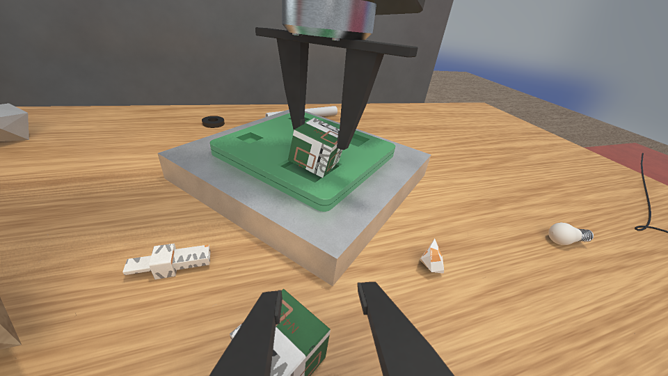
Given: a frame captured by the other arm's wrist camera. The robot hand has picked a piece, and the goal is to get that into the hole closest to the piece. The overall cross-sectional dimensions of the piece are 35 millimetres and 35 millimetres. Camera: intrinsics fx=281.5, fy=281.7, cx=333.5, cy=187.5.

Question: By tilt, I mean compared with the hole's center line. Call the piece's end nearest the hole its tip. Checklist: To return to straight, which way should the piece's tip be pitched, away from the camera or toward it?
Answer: The tip should be pitched 3° toward the camera.

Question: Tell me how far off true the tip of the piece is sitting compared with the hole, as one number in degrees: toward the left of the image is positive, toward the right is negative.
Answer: 9°

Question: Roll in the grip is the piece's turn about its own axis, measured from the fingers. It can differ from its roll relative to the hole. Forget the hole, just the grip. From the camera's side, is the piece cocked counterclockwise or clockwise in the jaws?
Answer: counterclockwise

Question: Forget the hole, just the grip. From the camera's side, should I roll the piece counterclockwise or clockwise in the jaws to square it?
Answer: clockwise

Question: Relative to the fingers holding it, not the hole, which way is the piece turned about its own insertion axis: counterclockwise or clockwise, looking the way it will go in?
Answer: Counterclockwise

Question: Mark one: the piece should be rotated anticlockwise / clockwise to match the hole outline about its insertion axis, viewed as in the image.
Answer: clockwise

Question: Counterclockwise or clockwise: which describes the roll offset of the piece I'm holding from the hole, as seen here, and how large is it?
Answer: Counterclockwise, 10°.

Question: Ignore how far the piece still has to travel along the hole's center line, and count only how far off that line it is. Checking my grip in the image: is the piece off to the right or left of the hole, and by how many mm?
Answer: Right, 3.1 mm

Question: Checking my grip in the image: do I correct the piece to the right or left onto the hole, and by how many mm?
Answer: Left, 3.1 mm
